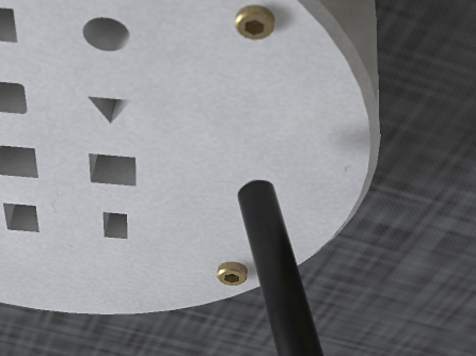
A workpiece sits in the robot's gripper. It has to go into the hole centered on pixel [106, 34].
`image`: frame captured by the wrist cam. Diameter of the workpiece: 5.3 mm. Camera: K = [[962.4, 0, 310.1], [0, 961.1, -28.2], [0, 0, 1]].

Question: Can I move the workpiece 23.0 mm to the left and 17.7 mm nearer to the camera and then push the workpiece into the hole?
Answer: Not yet. Swing the workpiece's rear end 16 deg to the left and 5 deg further from the camera, pivoting on its tip. Then make that move, and slide it straight in.

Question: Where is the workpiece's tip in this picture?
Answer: x=254, y=187

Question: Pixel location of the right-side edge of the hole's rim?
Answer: x=129, y=38

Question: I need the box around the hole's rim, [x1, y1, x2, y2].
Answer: [82, 17, 129, 51]

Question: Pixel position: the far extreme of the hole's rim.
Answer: x=105, y=50

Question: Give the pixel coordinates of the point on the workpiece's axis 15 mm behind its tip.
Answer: x=279, y=279

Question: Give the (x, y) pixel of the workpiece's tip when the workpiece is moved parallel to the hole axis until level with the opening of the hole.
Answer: x=258, y=146

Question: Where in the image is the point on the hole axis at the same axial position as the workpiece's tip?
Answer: x=95, y=75
